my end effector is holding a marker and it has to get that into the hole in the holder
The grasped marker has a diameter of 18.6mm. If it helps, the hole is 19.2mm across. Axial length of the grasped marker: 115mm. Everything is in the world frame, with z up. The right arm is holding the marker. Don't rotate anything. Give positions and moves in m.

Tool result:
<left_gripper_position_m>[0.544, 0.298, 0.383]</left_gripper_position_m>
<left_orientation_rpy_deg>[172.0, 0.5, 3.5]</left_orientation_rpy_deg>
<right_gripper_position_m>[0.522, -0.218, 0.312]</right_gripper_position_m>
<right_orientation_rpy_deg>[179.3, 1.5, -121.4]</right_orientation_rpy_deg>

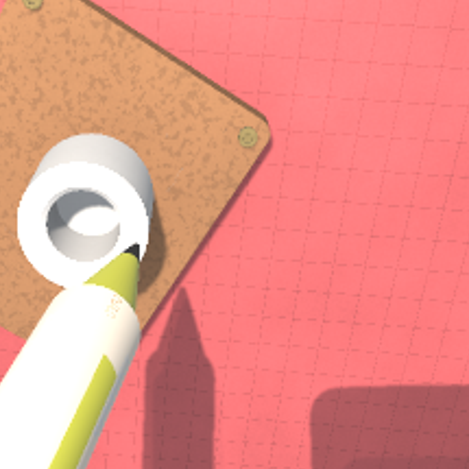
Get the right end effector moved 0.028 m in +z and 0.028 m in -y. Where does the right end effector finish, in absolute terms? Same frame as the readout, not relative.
[0.522, -0.246, 0.340]
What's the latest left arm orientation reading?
[172.0, 0.5, 3.5]
